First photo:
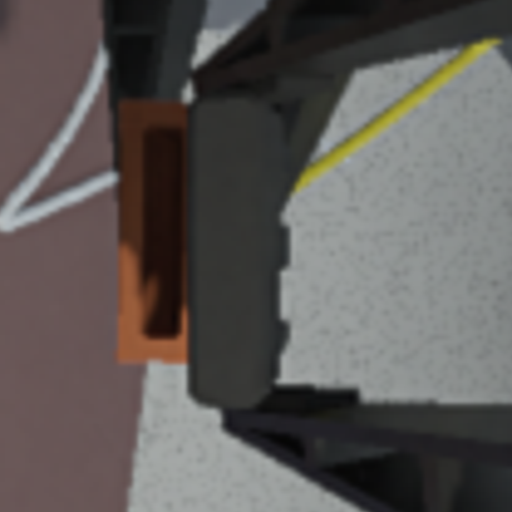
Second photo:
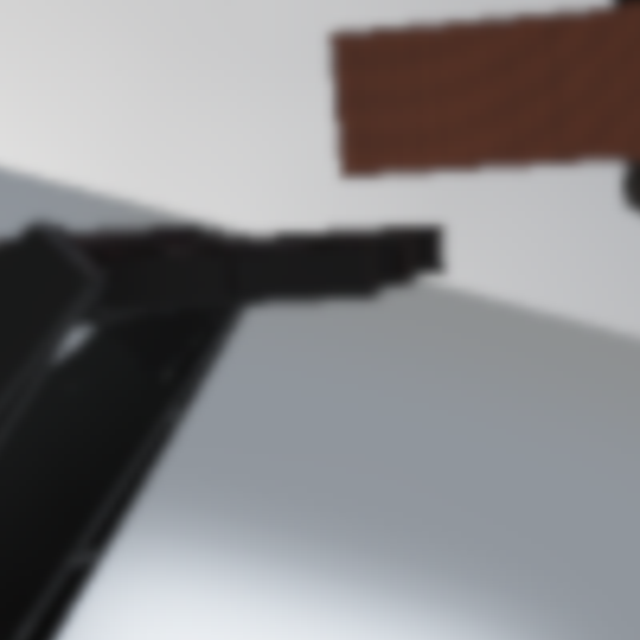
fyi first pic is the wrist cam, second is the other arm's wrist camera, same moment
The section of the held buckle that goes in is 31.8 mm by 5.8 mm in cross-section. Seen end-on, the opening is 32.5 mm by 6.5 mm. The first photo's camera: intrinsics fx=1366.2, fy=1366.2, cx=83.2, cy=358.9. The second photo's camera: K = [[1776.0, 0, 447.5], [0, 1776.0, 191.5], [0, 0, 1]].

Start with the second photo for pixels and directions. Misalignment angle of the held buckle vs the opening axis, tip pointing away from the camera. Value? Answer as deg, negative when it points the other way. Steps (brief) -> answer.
Tip at (409, 258)
30 mm back along its center line: (149, 271)
If it were straight, that would be at (149, 271)
The difference has a component of 0.0 px away from the camera
At about 3.9 px/mm, that's 0.0 / 3.9 = 0.0 mm
Its tail end leans asin(0.0 / 30) = 0° that way
=> 0
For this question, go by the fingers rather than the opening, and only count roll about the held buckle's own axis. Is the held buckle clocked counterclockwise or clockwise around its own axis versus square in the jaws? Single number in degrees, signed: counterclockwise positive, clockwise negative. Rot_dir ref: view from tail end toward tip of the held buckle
-5
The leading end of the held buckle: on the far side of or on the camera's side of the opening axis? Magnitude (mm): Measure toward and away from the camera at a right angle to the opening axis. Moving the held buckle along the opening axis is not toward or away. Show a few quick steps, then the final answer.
Tip at (409, 258), opening at (393, 101)
Gap along the axis ≈ 0.2 mm
Pushed straight in, it lands at (410, 258)
Its miss has a component of 7.2 px away from the camera
Scale that way ≈ 2.74 px/mm
Offset = 7.2 / 2.74 = 2.6 mm
=> Far side, 2.6 mm
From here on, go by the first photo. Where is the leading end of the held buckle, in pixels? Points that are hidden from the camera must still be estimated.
(272, 246)
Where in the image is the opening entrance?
(162, 233)
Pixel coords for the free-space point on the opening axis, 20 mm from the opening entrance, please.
(136, 233)
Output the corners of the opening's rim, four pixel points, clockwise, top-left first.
(143, 125), (185, 125), (181, 339), (140, 338)
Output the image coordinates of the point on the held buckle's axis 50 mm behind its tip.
(227, 251)
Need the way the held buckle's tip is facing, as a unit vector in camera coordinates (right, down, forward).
[0.24, -0.09, 0.97]
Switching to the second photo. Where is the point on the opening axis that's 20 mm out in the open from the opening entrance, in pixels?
(215, 114)
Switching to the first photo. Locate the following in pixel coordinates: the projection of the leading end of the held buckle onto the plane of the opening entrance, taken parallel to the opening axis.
(272, 246)
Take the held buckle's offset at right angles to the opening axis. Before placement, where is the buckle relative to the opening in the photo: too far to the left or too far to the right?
It's too far to the right.
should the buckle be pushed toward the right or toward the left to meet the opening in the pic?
toward the left
